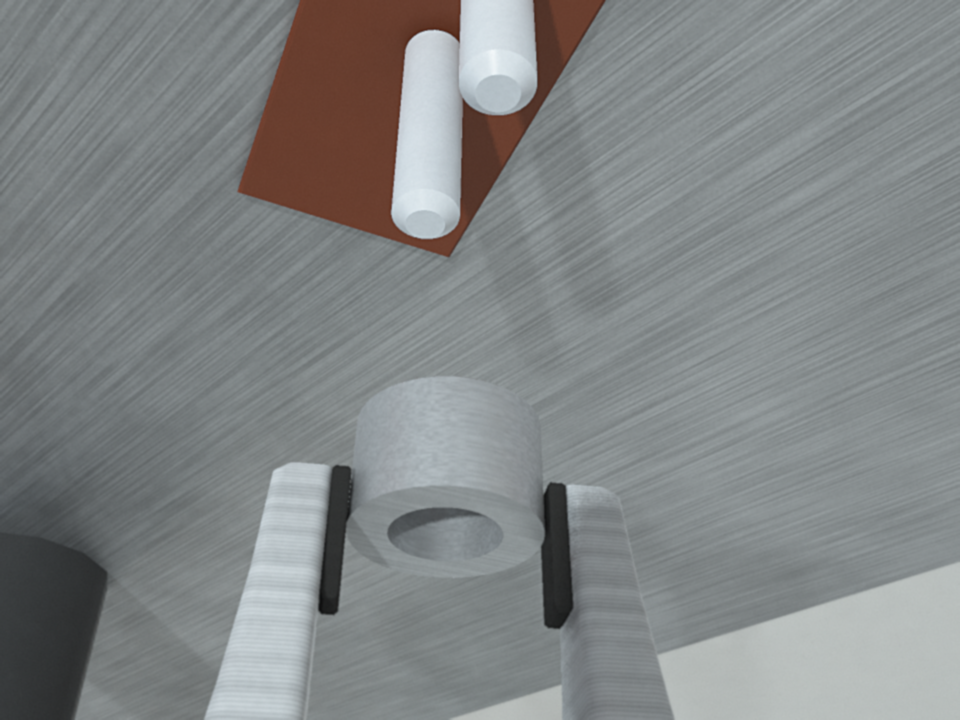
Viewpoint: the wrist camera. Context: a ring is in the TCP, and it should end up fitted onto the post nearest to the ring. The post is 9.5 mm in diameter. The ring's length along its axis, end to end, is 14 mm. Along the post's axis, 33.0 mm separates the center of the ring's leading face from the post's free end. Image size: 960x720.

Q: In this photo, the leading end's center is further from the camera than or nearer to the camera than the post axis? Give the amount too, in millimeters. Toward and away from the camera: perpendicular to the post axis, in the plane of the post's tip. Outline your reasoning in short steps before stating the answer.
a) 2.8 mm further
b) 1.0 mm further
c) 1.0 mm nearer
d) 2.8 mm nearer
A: Leading end at [449, 428], post at [425, 224]
Gap along the axis ≈ 33.0 mm
Pushed straight on, it lands at [454, 231]
Its miss has a component of 5.1 px further from the camera
Scale that way ≈ 5.15 px/mm
Offset = 5.1 / 5.15 = 1.0 mm
=> b
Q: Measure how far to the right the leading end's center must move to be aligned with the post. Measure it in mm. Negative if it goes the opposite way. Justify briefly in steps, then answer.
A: Leading end at [449, 428], post at [425, 224]
Gap along the axis ≈ 33.0 mm
Pushed straight on, it lands at [454, 231]
Its miss has a component of 30.0 px to the right
Scale that way ≈ 7.2 px/mm
Offset = 30.0 / 7.2 = 4.2 mm
=> -4.2
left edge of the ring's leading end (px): [357, 424]
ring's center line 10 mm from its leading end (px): [446, 503]
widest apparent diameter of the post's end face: 40 px
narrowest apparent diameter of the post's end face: 28 px
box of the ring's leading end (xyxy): [357, 374, 540, 475]
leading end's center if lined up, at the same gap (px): [414, 422]
